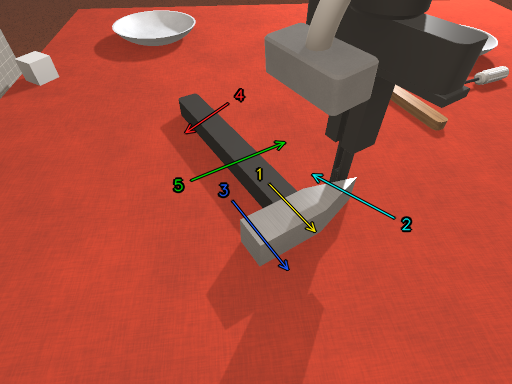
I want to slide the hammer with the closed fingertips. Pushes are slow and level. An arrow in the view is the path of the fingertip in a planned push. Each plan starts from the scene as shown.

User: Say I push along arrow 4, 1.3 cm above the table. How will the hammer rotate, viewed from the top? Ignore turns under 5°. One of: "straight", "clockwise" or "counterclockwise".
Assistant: counterclockwise

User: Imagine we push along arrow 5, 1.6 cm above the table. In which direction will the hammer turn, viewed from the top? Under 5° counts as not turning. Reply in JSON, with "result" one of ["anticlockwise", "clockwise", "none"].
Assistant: {"result": "clockwise"}
